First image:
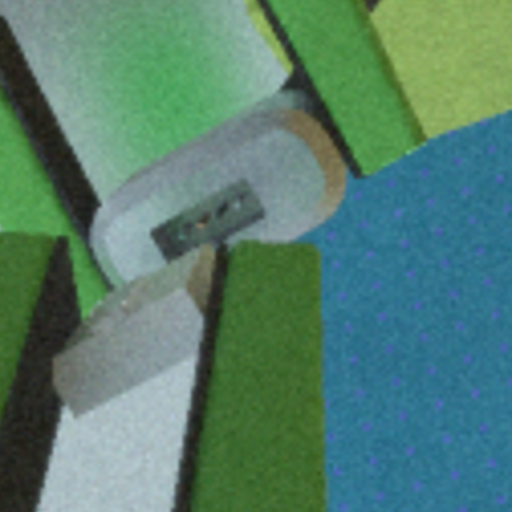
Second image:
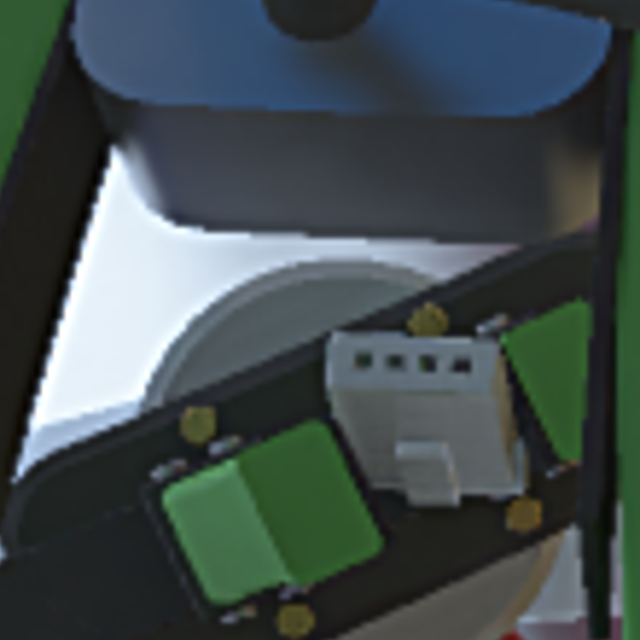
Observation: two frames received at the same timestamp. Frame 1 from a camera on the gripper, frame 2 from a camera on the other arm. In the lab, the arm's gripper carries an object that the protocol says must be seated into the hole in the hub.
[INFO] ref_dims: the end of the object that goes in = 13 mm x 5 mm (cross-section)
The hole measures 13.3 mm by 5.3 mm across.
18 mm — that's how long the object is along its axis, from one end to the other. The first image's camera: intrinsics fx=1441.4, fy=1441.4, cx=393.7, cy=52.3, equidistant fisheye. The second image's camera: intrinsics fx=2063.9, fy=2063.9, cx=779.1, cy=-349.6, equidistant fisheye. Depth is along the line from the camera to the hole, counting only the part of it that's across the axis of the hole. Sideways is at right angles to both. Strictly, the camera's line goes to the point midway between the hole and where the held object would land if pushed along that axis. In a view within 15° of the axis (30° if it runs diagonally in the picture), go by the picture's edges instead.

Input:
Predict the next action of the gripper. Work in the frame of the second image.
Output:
It's lined up and straight, so push it straight in.
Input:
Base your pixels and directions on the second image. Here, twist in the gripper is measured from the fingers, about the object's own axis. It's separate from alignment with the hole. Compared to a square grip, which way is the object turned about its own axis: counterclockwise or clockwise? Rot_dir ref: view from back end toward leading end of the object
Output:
Counterclockwise
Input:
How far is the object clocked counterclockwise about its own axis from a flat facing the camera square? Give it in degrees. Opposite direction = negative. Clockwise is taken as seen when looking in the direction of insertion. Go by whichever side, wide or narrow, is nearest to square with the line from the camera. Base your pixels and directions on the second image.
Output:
+19
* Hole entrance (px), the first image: (207, 223)
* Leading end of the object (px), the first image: (163, 295)
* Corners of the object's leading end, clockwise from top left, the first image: (93, 304), (208, 241), (235, 285), (121, 347)
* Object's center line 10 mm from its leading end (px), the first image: (145, 326)
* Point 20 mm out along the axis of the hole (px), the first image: (180, 268)
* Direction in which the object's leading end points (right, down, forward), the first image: [0.01, -0.11, 0.99]
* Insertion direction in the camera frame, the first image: [0.01, -0.11, 0.99]
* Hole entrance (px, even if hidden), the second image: (357, 148)
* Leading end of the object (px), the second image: (411, 363)
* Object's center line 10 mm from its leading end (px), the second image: (427, 421)
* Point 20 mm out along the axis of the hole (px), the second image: (396, 302)
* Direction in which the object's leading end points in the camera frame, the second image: [0.02, -0.74, -0.68]
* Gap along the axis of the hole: 29.5 mm
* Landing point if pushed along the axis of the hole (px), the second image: (356, 148)
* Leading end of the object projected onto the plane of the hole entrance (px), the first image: (207, 224)
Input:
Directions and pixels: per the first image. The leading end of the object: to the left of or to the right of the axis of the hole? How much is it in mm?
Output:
0.0 mm
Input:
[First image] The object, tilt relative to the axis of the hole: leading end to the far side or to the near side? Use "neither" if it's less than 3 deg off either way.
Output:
neither
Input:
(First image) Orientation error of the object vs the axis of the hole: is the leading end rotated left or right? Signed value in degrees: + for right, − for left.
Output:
0
